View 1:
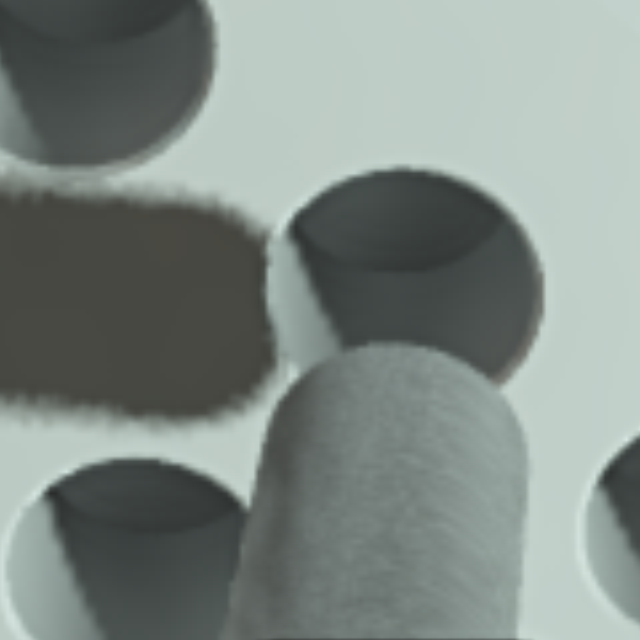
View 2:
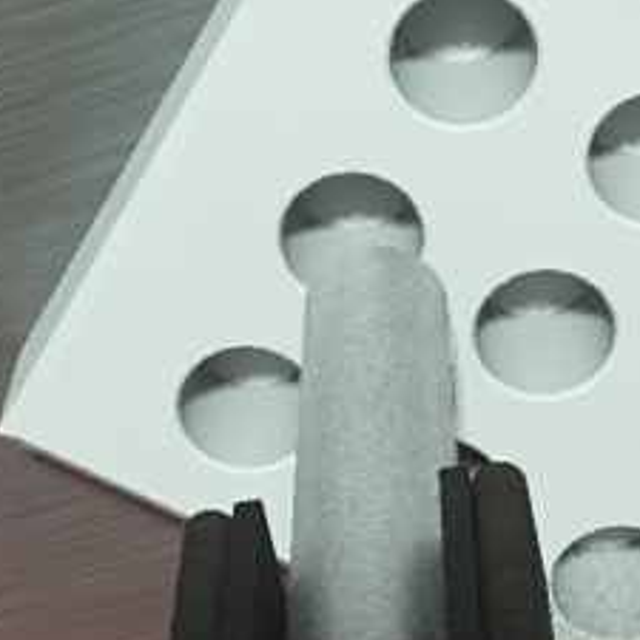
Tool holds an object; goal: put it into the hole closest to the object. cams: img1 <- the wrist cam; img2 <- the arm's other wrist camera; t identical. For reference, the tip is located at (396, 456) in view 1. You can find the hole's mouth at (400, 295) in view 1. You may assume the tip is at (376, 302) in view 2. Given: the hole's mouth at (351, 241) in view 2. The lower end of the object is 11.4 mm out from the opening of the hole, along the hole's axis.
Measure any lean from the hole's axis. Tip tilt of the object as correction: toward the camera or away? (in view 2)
As correction, the tip should be tilted 4° away from the camera.
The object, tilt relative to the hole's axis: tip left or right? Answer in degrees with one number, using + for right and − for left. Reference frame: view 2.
0
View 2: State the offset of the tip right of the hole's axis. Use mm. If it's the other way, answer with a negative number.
2.1
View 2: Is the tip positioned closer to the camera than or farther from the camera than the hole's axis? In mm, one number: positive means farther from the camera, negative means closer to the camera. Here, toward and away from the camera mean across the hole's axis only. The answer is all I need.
-0.2
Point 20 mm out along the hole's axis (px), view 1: (401, 512)
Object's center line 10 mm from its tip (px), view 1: (380, 570)
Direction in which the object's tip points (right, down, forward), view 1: [0.07, -0.35, 0.93]
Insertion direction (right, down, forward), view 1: [0.00, -0.37, 0.93]
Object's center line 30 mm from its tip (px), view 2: (375, 536)
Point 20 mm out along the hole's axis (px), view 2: (350, 357)
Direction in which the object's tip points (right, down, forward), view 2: [0.00, -0.43, 0.90]
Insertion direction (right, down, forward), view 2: [0.00, -0.37, 0.93]
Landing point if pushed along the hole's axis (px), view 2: (375, 238)
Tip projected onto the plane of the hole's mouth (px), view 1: (396, 336)
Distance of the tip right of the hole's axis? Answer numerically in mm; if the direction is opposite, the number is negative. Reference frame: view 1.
-0.2
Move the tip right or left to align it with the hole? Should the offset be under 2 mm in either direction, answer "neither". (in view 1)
neither
